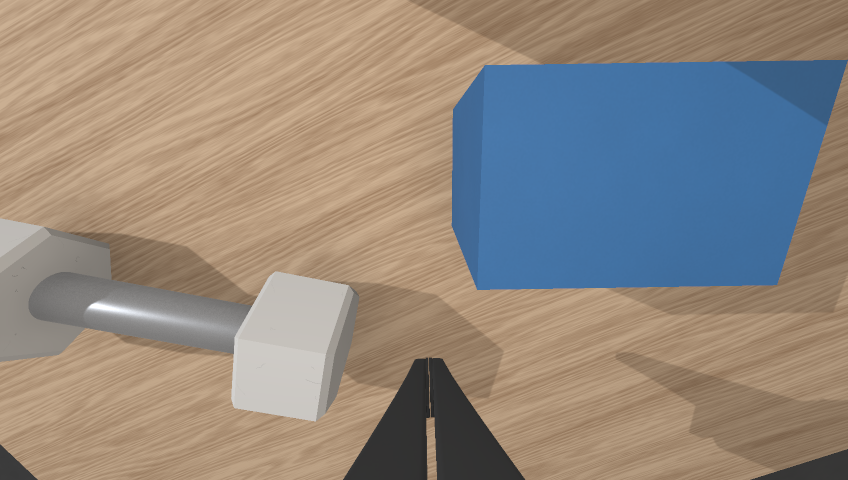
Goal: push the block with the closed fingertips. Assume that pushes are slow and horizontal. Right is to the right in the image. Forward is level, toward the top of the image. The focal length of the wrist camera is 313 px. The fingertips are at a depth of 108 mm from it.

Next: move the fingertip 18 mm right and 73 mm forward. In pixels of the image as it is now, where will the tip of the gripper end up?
(492, 139)

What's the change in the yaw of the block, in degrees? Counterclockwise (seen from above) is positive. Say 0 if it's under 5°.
-10
